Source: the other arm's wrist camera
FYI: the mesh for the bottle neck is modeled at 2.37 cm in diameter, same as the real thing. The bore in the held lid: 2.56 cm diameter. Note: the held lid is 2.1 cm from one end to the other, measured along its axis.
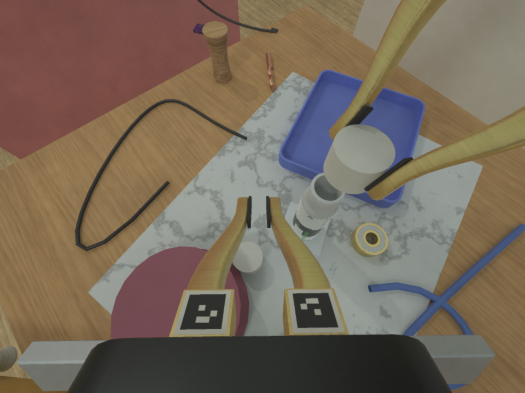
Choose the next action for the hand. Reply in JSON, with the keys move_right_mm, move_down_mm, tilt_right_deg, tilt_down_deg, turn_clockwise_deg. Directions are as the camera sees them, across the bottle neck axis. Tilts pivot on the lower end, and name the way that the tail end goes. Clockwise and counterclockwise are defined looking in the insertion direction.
{"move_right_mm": -3.8, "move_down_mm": -3.6, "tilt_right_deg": 0, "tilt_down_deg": 3, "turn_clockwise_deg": 0}
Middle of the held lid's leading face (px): (349, 171)
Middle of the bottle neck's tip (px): (328, 187)
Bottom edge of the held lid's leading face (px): (353, 194)
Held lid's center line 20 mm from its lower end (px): (363, 149)
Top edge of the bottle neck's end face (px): (326, 172)
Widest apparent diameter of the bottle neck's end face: 34 px
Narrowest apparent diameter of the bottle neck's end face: 29 px
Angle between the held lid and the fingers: 24°
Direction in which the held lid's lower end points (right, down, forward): [-0.01, 0.44, 0.90]
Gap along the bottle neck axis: 29 mm
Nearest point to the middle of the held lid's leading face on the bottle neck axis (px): (341, 165)
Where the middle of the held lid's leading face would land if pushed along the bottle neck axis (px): (334, 192)
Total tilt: 3°
